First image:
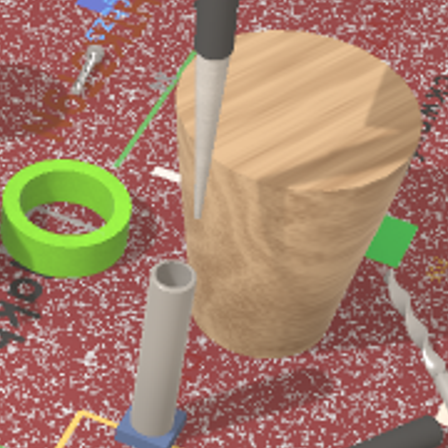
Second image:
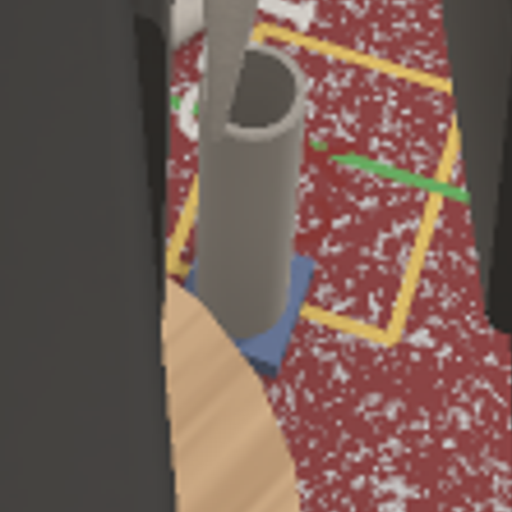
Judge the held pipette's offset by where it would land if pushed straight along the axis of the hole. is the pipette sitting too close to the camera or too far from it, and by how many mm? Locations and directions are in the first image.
too far from the camera, 11.0 mm

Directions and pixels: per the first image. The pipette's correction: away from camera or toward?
Toward the camera.

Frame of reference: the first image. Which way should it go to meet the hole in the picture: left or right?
Left

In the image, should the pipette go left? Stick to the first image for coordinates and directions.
Yes

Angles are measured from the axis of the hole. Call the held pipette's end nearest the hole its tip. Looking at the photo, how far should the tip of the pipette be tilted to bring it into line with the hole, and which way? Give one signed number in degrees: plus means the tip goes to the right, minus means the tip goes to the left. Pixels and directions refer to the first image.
-3°

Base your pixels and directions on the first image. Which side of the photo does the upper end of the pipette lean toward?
The left.

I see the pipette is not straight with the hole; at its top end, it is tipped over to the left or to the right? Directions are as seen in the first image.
It is tipped to the left.
